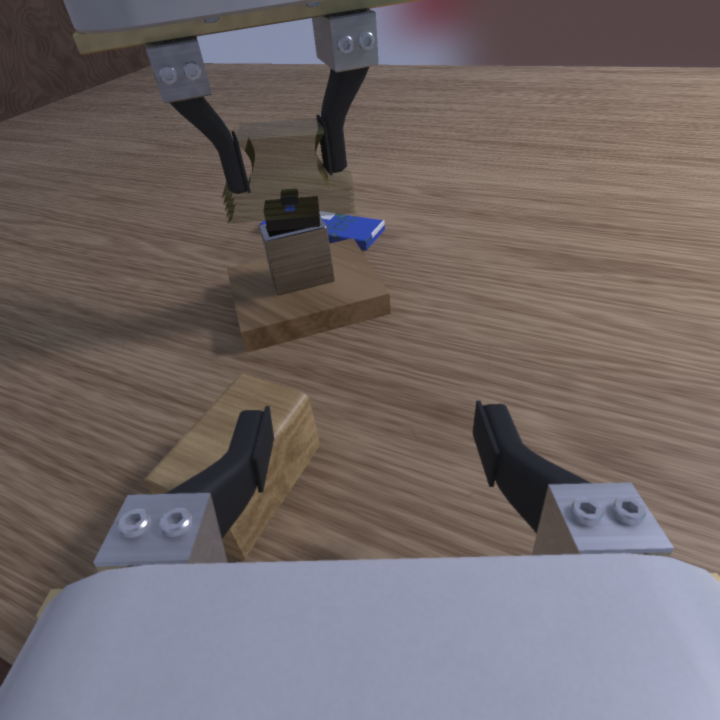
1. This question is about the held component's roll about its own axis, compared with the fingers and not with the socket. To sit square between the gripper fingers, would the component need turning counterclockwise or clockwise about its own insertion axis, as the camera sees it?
Counterclockwise
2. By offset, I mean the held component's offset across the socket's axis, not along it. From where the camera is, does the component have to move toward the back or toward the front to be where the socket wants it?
back
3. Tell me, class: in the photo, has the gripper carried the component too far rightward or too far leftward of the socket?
It has carried it too far rightward.
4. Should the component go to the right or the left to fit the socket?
It should go to the left.
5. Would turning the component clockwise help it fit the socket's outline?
No.
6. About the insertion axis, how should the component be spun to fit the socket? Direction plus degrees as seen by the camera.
CCW 13°
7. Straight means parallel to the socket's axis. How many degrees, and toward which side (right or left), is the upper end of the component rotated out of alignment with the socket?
3° to the right
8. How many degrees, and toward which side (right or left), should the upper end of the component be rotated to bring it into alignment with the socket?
3° to the left
